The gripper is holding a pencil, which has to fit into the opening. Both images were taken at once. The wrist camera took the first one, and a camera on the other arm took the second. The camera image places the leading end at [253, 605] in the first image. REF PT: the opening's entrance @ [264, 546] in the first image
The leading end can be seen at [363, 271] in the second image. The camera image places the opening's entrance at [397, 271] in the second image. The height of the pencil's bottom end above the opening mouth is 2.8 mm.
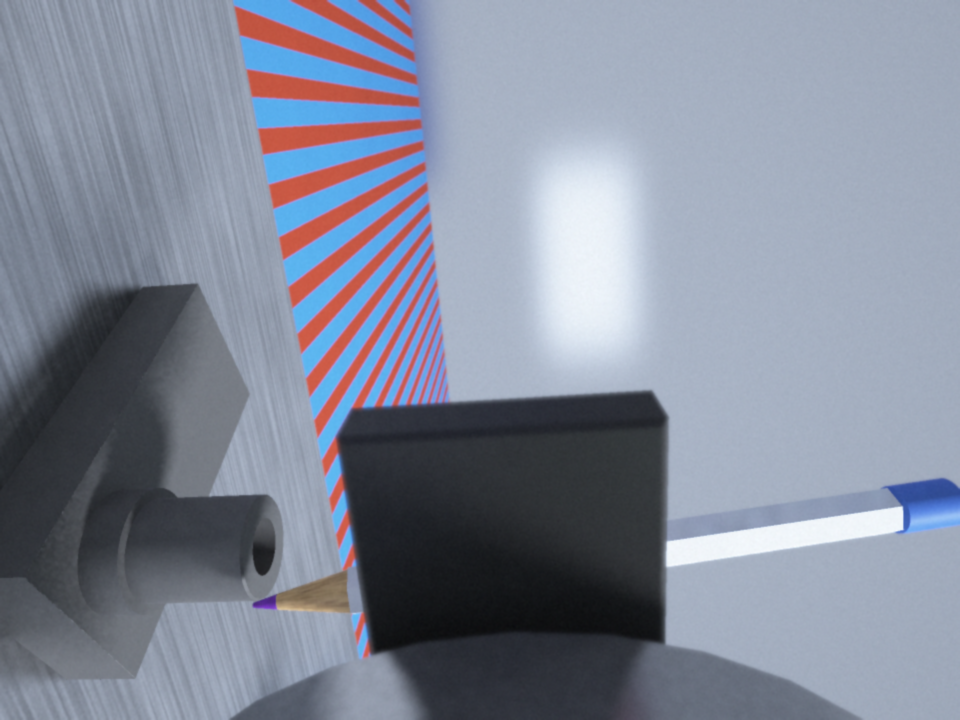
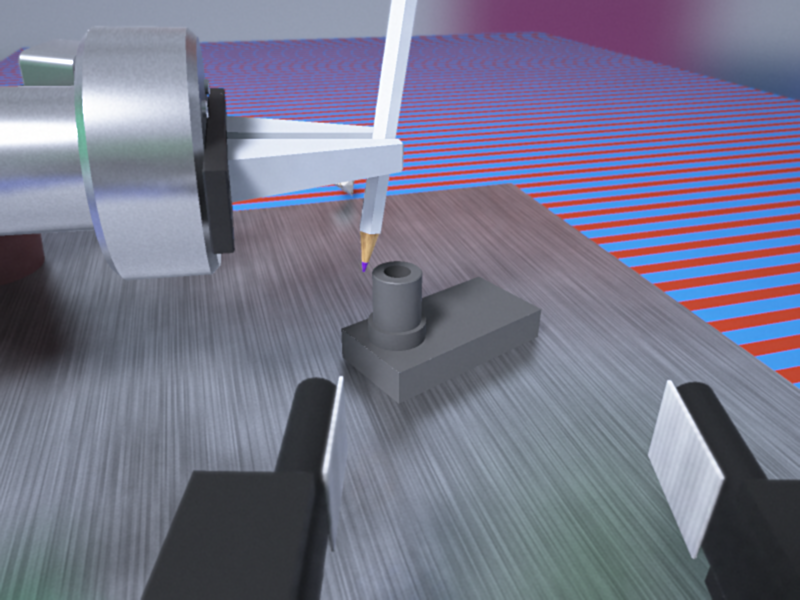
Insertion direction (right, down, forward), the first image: [-1.00, 0.05, 0.08]
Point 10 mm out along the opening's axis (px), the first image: [315, 544]
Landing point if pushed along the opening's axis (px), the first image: [237, 605]
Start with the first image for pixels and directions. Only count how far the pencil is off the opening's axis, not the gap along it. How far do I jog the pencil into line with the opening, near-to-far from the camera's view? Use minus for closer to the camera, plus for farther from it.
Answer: +9.6 mm
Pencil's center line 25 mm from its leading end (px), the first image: [397, 583]
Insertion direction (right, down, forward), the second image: [-0.01, 0.87, 0.49]
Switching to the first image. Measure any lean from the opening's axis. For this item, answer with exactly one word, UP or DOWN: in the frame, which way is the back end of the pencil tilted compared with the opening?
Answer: UP
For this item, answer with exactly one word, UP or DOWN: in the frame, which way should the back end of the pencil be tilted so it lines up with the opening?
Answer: DOWN
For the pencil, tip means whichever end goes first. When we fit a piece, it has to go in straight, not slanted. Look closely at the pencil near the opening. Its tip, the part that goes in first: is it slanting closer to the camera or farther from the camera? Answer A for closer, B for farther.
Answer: A
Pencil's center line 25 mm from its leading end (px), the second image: [373, 209]
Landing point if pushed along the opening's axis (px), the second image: [363, 278]
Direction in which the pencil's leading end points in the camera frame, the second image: [-0.16, 0.89, 0.43]
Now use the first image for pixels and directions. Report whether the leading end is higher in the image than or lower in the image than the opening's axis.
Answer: Lower
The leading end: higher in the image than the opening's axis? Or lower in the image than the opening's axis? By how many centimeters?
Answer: 1.01 cm lower
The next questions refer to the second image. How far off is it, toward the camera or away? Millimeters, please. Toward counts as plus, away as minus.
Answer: +5.3 mm
